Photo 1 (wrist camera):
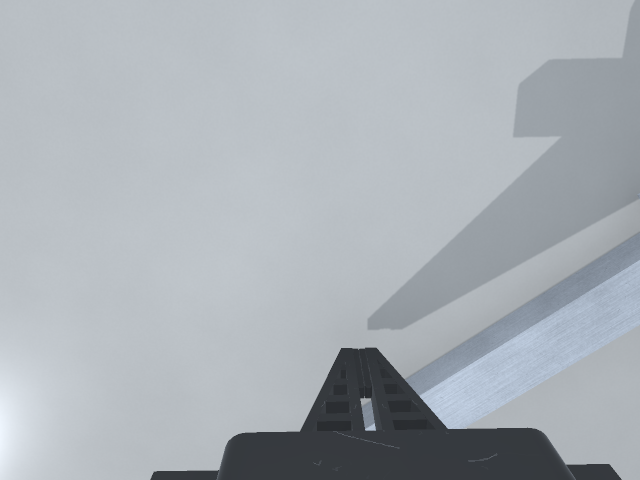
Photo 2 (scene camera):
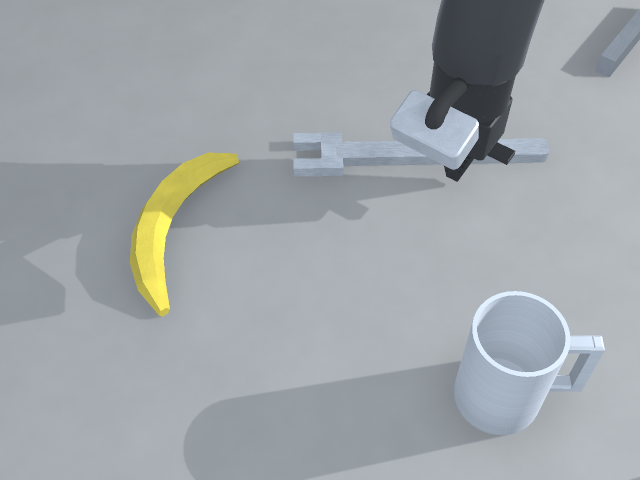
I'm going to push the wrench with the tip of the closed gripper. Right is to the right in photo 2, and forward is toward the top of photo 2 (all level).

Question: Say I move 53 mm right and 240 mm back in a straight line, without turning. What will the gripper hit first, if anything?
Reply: The mug
